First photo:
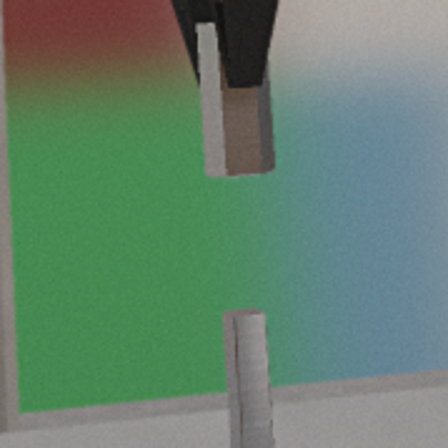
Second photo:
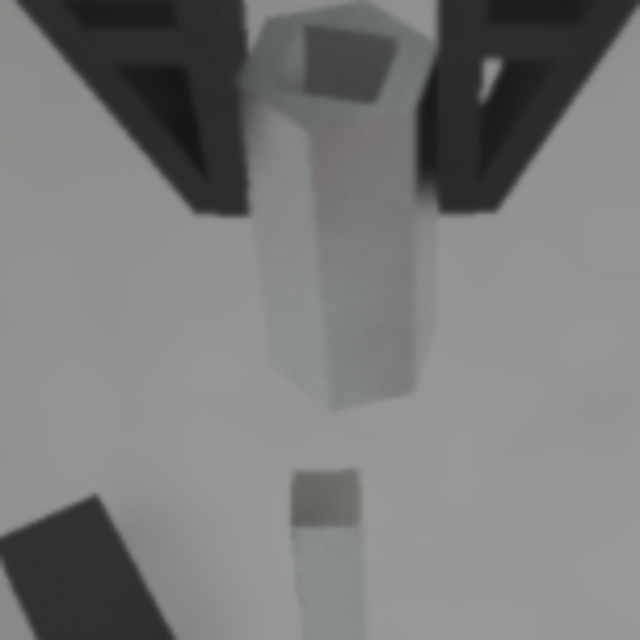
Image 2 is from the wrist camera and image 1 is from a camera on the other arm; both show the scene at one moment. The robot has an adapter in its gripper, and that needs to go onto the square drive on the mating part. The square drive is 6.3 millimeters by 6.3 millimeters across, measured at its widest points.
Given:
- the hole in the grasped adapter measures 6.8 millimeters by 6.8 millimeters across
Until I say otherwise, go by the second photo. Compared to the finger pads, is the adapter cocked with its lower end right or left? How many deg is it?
0 degrees
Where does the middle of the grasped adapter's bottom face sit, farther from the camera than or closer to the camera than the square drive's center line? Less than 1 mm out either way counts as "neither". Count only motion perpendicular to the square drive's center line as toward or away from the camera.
closer
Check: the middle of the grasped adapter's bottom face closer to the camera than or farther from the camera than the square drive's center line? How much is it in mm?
2.9 mm closer
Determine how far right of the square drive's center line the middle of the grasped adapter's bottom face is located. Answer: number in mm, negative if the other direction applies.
+3.3
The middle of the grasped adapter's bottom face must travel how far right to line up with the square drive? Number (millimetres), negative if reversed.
-3.3
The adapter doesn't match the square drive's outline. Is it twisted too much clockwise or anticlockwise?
clockwise
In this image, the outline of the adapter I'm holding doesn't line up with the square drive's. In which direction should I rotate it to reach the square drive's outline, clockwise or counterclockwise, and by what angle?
Counterclockwise, 14°.
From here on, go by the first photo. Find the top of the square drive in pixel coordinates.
(243, 312)
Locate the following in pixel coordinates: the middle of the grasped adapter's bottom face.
(241, 173)
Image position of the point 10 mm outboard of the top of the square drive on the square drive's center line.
(239, 256)
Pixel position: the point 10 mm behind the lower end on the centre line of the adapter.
(237, 120)
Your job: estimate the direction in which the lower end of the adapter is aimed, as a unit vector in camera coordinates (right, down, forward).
[0.07, 0.99, -0.13]
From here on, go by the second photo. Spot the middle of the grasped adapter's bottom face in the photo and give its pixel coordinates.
(353, 349)
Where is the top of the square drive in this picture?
(325, 497)
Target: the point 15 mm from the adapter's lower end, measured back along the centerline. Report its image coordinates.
(346, 213)
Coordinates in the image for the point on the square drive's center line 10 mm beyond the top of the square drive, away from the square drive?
(319, 433)
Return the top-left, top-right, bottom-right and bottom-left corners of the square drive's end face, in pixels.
(292, 469), (360, 469), (359, 526), (289, 526)
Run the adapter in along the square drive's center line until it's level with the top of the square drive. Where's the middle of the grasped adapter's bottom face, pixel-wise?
(363, 521)
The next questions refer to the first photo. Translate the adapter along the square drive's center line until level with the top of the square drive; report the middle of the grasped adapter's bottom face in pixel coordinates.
(249, 307)
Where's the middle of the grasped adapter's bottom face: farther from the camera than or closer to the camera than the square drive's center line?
farther
